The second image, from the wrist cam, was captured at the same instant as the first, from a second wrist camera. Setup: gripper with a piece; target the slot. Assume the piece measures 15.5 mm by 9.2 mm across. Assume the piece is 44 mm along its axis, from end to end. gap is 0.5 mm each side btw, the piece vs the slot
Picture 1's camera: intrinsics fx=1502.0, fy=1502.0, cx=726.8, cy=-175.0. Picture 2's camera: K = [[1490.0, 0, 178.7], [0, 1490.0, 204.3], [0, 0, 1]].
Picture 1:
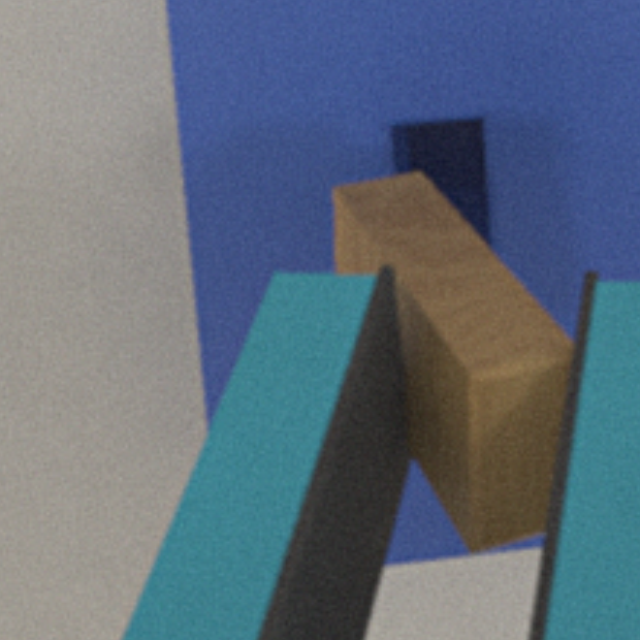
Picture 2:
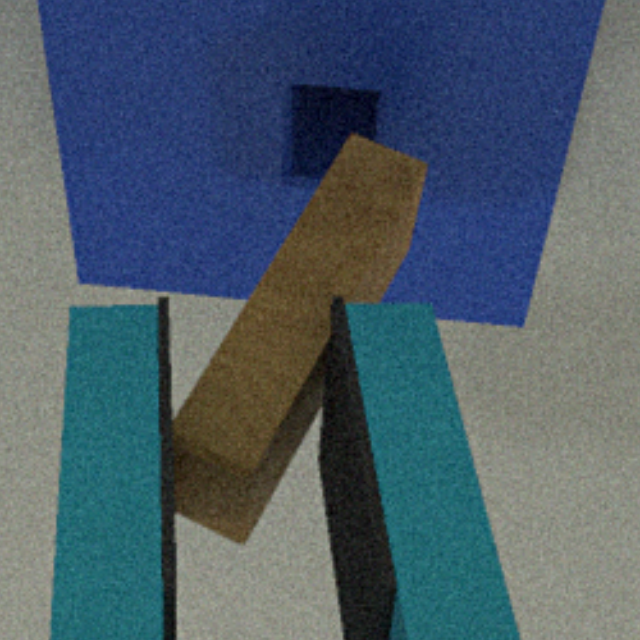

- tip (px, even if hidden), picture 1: (377, 247)
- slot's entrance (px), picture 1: (441, 195)
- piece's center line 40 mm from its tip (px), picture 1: (510, 431)
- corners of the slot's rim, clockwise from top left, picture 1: (390, 128), (483, 120), (491, 260), (400, 269)
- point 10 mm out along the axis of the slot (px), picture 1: (437, 233)
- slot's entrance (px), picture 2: (332, 140)
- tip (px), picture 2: (383, 188)
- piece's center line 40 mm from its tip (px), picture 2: (222, 463)
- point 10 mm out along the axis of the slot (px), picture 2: (325, 205)
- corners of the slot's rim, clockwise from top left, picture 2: (291, 89), (379, 96), (370, 188), (288, 181)
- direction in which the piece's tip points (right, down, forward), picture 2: [0.48, -0.69, 0.55]
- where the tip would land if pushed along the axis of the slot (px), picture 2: (388, 135)
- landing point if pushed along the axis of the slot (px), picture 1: (383, 215)
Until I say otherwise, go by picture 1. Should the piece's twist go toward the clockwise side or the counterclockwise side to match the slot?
counterclockwise
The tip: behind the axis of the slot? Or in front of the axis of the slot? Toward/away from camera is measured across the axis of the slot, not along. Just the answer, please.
behind
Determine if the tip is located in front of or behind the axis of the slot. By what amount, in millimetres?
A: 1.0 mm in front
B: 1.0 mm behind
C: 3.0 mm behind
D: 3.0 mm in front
C
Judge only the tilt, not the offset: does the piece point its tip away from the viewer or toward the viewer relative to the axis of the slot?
away
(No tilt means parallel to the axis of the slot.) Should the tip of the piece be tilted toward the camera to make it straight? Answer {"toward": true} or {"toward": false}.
{"toward": true}
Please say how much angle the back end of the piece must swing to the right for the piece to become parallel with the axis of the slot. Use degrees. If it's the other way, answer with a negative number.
-20
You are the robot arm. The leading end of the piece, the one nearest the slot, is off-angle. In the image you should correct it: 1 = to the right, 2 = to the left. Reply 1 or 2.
1
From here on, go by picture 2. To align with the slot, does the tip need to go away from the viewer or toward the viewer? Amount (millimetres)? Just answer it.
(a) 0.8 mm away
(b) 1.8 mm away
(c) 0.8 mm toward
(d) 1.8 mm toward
b
